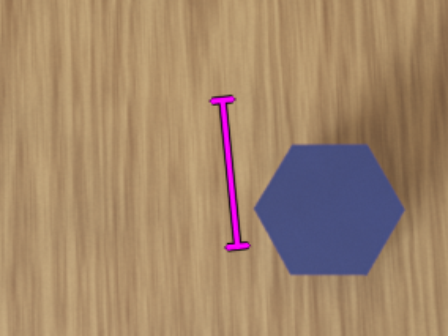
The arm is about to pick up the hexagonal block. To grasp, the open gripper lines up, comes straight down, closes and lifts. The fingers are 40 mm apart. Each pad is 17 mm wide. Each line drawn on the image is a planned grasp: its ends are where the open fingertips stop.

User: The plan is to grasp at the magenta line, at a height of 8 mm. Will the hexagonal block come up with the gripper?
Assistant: No
